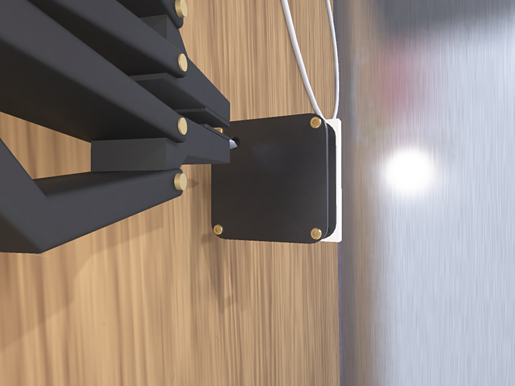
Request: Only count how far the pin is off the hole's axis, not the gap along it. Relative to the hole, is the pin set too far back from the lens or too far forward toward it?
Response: Too far forward toward the lens, 7.8 mm.
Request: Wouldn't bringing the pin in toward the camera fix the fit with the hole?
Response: No
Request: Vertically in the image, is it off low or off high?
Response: Low
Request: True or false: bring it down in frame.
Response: False
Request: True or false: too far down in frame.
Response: True
